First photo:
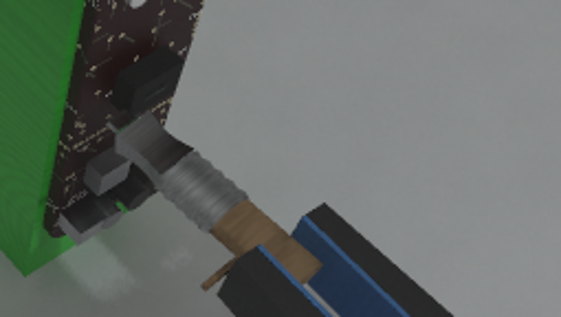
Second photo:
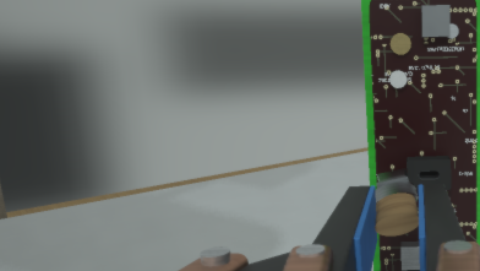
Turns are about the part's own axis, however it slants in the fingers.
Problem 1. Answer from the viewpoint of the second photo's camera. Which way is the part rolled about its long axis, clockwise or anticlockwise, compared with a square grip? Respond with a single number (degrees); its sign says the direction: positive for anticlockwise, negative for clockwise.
10
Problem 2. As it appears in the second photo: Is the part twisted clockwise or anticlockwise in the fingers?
Anticlockwise
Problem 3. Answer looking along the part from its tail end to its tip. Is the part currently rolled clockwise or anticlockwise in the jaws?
Anticlockwise
